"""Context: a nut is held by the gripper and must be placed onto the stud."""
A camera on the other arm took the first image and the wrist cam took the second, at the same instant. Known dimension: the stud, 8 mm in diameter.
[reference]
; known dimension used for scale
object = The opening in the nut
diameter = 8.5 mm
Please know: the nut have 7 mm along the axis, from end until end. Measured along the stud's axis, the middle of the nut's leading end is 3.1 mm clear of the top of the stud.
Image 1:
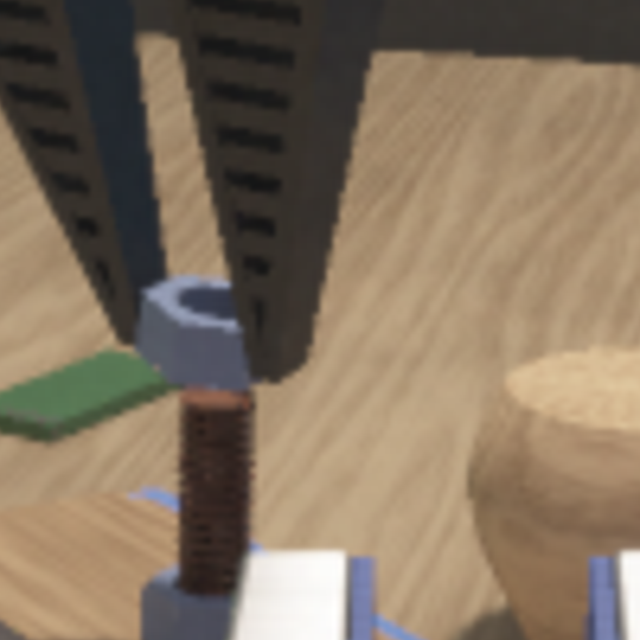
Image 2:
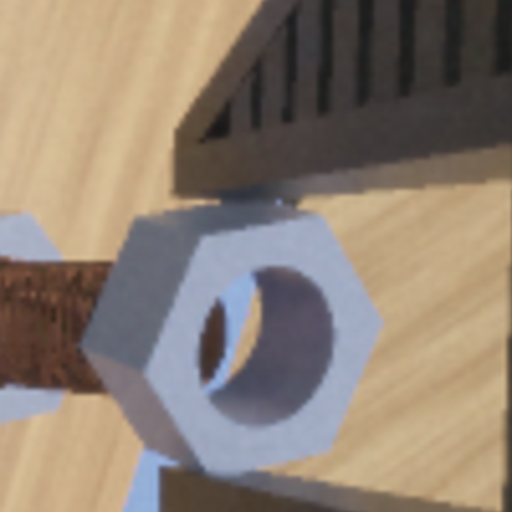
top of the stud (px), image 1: (217, 394)
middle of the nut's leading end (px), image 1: (207, 364)
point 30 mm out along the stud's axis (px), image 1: (221, 102)
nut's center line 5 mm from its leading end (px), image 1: (214, 319)
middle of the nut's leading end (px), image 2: (195, 320)
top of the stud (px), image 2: (173, 333)
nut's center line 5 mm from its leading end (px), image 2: (247, 339)
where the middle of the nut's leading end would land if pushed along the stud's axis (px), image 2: (163, 319)
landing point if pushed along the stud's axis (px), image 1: (207, 393)
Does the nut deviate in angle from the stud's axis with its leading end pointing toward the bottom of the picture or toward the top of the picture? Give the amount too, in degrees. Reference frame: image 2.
10° up
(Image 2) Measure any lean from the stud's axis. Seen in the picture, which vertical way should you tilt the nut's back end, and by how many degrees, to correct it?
Up, 10°
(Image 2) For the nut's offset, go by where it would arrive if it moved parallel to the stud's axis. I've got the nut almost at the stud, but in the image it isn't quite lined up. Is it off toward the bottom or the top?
top
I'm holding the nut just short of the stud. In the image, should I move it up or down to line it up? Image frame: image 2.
down
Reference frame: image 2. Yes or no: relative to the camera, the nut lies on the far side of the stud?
No
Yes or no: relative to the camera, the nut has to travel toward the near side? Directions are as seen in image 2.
No
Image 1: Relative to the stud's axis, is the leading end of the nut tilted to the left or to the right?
left
